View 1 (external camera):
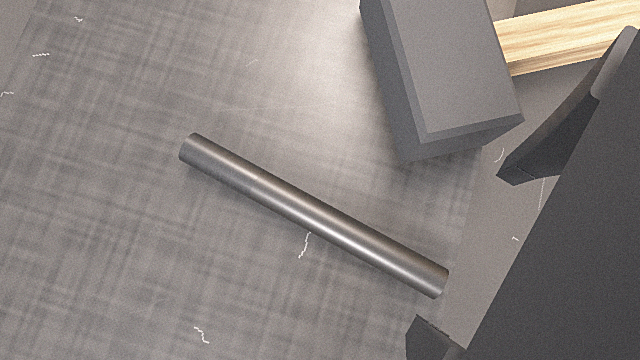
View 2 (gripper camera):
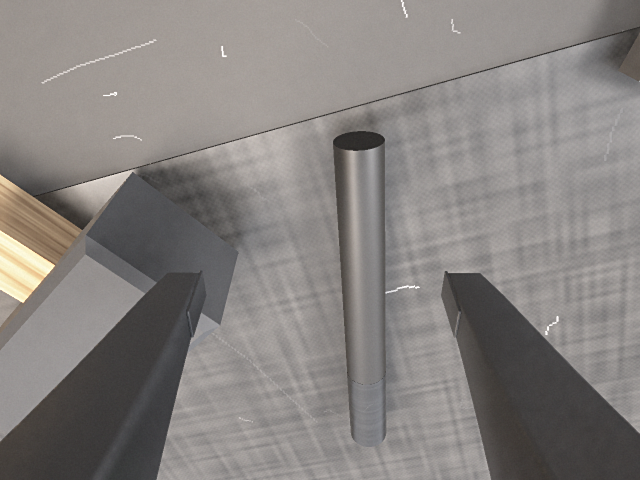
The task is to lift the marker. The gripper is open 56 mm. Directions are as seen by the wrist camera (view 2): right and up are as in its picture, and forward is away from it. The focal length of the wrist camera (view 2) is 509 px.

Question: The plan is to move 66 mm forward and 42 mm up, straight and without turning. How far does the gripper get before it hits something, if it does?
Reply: About 62 mm

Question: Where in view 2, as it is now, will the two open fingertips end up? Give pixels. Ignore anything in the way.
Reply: (246, 152) and (400, 152)

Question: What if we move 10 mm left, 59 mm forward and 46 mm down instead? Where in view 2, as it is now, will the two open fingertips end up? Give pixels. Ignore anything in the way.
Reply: (213, 400) and (373, 400)

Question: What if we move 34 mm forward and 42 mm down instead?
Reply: (230, 413) and (415, 414)

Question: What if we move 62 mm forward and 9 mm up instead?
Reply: (243, 243) and (400, 243)
